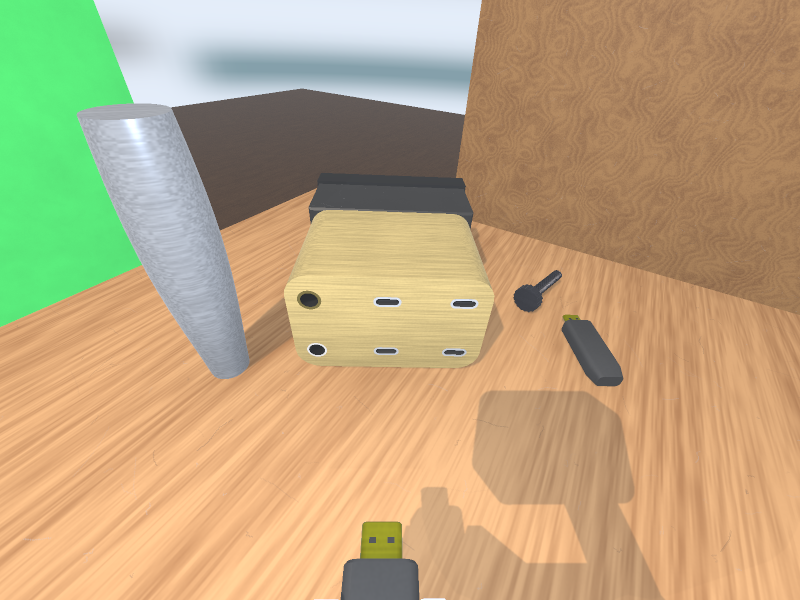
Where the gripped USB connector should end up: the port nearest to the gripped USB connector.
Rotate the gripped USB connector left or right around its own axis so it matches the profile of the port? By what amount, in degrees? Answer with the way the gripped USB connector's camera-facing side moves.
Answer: 0°

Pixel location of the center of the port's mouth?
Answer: (387, 302)

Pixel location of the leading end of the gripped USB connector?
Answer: (382, 523)

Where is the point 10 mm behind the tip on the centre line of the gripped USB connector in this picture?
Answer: (380, 584)

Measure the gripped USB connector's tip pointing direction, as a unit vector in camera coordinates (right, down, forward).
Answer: [-0.01, -0.63, 0.78]

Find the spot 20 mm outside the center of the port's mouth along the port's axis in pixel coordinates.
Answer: (386, 340)

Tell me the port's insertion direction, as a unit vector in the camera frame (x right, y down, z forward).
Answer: [-0.01, -0.63, 0.78]

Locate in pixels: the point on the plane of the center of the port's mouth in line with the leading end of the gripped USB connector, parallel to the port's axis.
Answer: (387, 302)
